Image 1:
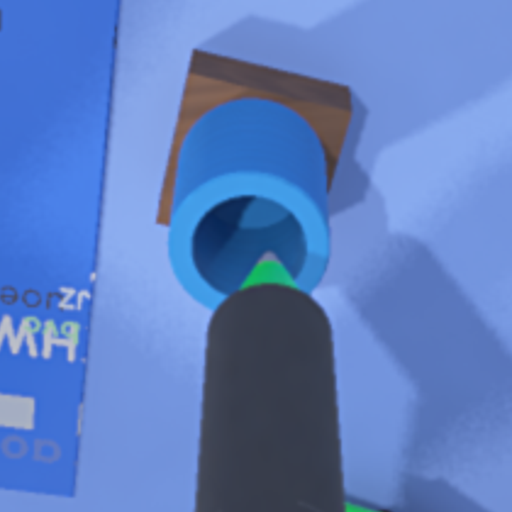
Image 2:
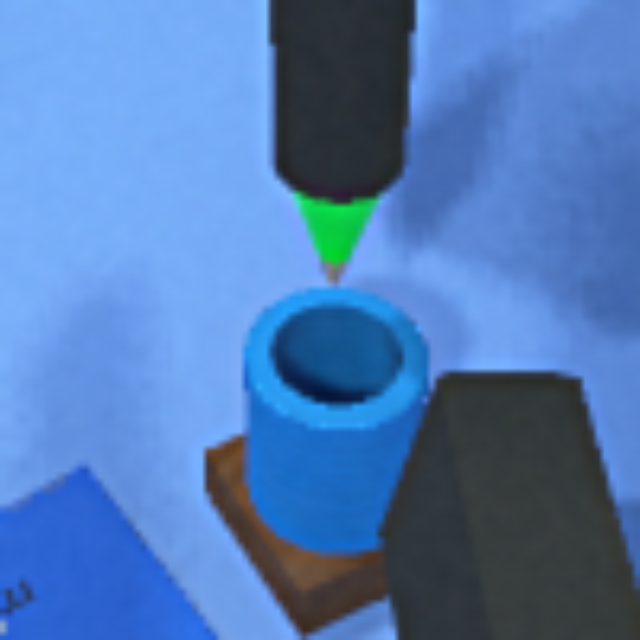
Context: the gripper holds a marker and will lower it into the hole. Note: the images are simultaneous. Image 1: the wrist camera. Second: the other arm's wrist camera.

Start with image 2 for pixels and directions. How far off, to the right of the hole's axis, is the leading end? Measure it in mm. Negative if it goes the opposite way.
-1

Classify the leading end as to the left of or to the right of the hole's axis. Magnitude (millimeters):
1 mm left

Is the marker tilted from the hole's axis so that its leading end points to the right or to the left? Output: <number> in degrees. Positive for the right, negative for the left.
0

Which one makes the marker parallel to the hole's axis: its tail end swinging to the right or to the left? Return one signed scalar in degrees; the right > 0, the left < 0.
0

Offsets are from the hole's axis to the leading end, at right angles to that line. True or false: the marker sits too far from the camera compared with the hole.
True

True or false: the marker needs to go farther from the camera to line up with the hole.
False

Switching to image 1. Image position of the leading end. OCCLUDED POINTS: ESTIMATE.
[269, 257]

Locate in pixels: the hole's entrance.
[249, 248]

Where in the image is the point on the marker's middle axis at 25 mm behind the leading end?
[269, 352]

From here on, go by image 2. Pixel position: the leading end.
[333, 279]

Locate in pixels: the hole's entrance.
[335, 353]

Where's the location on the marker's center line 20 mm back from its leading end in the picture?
[337, 167]

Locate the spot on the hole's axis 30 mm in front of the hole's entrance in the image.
[340, 189]

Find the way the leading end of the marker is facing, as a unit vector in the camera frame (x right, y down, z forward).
[0.13, 0.75, 0.65]

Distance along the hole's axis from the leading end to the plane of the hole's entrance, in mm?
9 mm

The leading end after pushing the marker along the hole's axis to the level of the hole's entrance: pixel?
[332, 326]

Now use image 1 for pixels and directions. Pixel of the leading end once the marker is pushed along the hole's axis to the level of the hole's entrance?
[269, 227]
